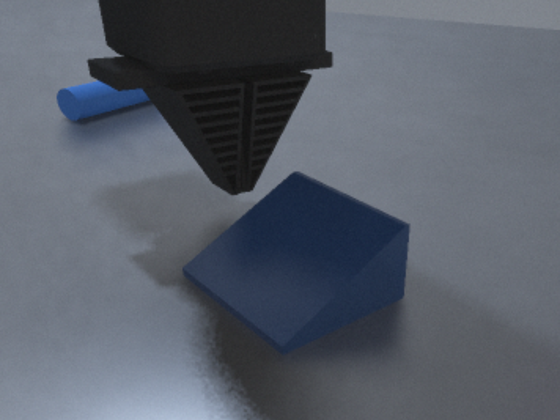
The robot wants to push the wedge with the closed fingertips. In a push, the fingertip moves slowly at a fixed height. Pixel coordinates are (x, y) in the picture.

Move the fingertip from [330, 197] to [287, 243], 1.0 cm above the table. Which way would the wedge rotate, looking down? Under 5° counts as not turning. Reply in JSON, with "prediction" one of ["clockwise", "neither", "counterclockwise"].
{"prediction": "counterclockwise"}
